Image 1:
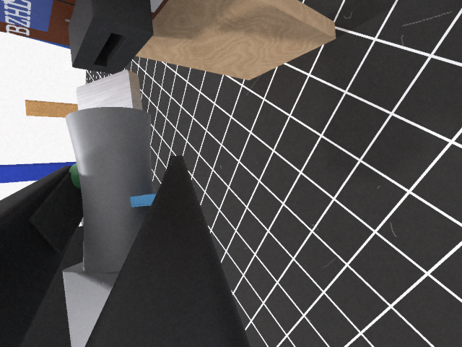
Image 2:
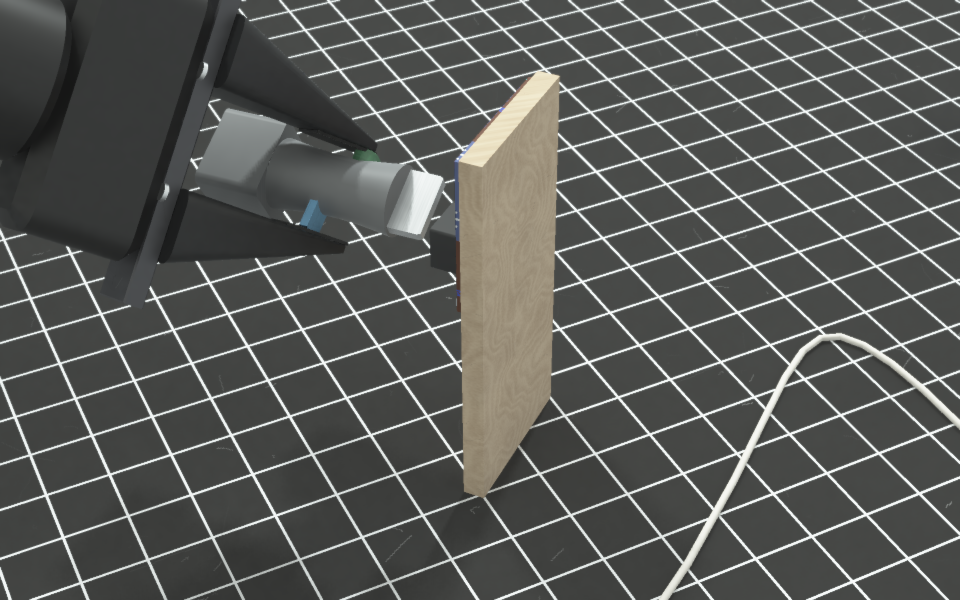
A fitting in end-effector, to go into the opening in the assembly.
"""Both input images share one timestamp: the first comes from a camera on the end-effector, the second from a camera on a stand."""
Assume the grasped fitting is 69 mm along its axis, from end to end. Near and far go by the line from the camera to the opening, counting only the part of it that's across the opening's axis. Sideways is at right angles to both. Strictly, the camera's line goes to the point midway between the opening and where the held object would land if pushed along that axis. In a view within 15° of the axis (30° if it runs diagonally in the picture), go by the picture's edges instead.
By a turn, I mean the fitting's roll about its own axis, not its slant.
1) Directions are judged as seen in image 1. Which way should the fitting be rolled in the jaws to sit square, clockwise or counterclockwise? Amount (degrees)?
Clockwise, 19°
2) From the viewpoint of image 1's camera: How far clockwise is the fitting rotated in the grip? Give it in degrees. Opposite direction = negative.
-19
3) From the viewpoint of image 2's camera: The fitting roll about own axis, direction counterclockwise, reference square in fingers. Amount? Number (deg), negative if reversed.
-19
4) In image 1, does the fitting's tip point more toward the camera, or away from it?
Away
